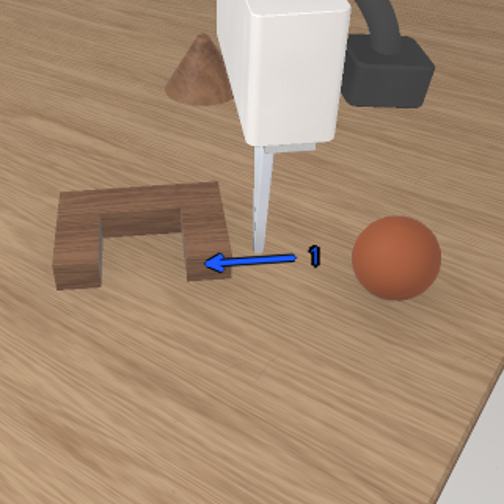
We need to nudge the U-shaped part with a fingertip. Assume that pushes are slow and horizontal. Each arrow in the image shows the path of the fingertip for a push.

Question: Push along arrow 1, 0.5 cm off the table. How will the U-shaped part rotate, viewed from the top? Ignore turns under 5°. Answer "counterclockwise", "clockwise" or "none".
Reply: clockwise
